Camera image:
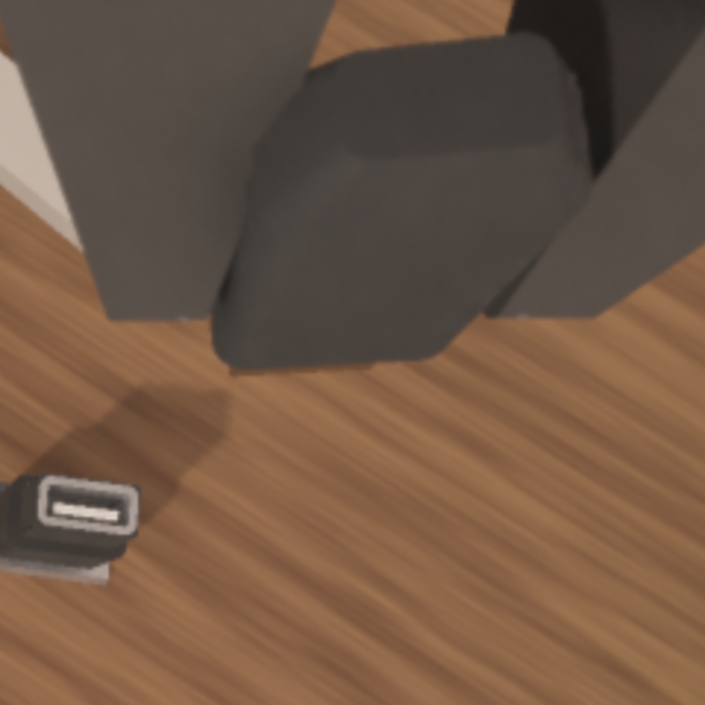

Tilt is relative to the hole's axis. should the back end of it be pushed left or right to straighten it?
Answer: right

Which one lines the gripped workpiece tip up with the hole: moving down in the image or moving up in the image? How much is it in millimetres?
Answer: 3 mm down

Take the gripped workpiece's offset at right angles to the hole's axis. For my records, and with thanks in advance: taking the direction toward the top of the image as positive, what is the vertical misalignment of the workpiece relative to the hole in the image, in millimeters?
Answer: +3 mm

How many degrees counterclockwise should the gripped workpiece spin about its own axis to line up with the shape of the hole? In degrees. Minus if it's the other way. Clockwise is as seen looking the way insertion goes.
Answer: -7.6
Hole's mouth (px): (88, 505)
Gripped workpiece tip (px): (298, 349)
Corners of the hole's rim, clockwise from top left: (48, 483), (130, 494), (128, 527), (45, 516)
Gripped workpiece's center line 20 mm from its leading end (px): (346, 267)
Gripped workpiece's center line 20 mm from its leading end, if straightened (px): (413, 273)
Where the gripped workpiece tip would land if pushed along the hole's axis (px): (89, 487)
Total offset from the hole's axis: 3 mm
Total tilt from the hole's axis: 13.3 degrees
